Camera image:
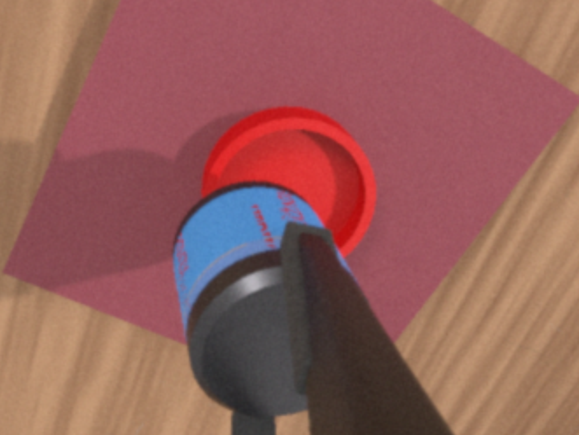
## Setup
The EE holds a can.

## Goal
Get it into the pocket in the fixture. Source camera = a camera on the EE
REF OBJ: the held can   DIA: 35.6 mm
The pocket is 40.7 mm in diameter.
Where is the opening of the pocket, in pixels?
[290, 204]
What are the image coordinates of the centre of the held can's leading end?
[247, 246]
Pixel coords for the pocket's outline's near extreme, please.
[271, 132]
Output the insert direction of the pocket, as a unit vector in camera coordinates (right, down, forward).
[-0.08, -0.48, 0.88]
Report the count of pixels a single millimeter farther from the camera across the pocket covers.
3.4
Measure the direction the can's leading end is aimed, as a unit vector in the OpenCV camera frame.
[-0.17, -0.51, 0.84]
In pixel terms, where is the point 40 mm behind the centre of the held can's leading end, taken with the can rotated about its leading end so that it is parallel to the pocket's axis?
[266, 345]
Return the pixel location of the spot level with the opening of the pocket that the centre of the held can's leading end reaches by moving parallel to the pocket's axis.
[239, 210]
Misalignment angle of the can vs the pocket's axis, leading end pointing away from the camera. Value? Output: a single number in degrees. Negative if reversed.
-4
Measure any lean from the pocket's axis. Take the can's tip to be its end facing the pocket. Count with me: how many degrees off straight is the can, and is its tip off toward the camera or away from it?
4 degrees, toward the camera.
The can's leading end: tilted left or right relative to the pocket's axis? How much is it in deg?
left, 4°
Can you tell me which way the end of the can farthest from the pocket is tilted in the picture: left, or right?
Right
